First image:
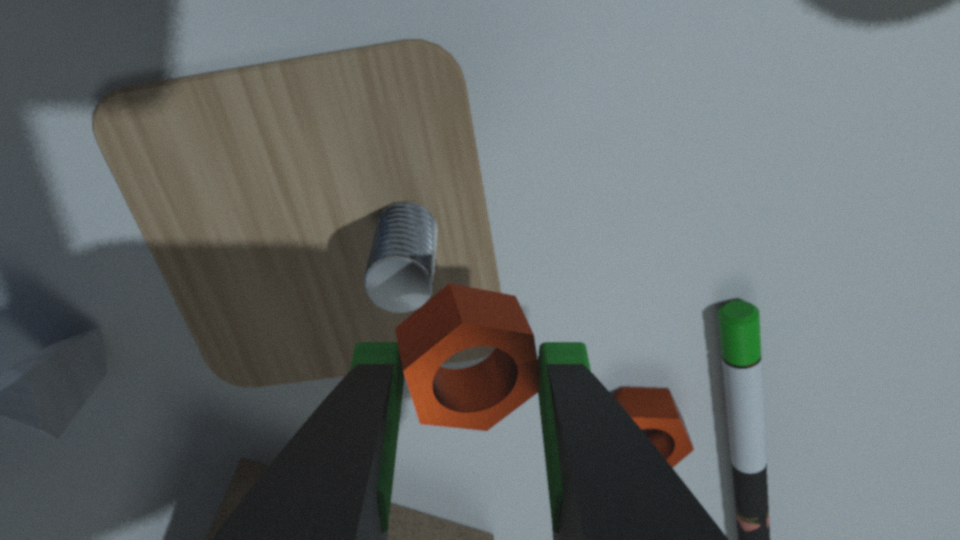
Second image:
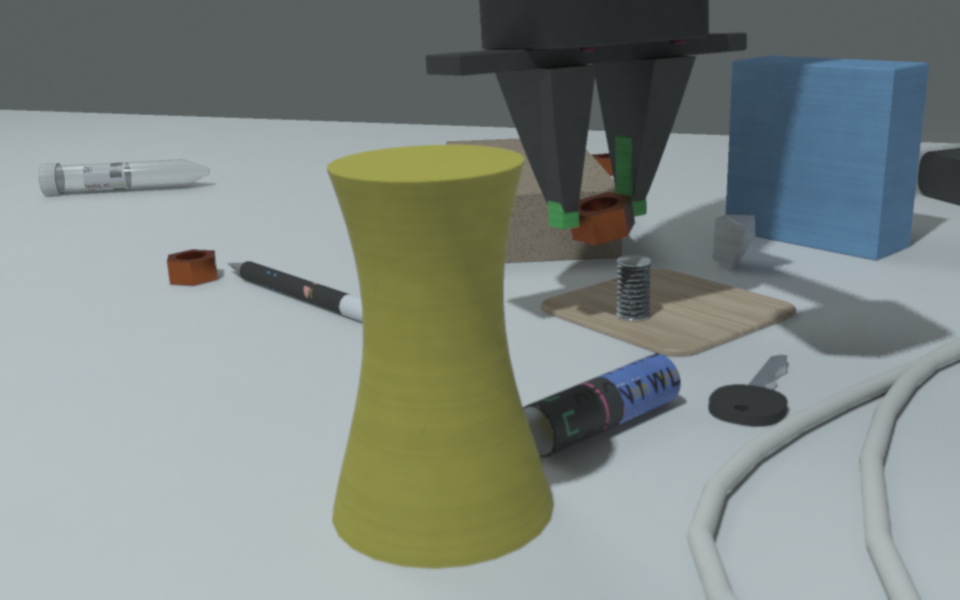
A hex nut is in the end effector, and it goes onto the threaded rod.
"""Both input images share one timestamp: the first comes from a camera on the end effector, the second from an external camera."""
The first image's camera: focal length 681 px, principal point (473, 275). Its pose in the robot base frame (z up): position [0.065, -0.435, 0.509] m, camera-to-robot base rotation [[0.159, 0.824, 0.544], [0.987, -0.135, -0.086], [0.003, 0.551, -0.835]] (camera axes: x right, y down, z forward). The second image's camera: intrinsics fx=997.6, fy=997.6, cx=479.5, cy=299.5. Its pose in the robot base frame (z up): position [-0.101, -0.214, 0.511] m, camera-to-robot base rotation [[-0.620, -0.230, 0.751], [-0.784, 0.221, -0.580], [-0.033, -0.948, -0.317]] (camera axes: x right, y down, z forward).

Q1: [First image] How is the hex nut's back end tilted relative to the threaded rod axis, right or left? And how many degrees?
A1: Right, 12.3 degrees

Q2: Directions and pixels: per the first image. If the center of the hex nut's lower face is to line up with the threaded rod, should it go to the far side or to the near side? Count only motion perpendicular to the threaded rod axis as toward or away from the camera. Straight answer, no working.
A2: Near side

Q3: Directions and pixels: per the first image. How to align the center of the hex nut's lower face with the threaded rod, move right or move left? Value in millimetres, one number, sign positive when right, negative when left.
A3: -11.1

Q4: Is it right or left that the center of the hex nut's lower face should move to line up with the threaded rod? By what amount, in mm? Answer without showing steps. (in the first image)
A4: Left, 11.1 mm
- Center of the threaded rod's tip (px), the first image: (397, 286)
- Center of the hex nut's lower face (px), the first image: (461, 337)
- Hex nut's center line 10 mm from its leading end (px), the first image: (475, 379)
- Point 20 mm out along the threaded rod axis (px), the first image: (385, 364)
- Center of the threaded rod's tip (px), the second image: (633, 259)
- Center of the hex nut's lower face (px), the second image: (604, 232)
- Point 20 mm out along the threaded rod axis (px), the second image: (634, 202)
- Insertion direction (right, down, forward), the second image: [0.03, 0.95, 0.32]
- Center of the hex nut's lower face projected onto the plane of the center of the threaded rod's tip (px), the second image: (604, 263)
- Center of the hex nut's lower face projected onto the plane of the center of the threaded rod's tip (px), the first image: (462, 297)

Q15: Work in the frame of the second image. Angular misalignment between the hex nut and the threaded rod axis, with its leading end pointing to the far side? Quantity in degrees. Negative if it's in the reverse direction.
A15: 7.3

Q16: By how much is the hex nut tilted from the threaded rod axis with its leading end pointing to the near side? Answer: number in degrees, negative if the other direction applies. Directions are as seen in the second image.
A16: -7.3
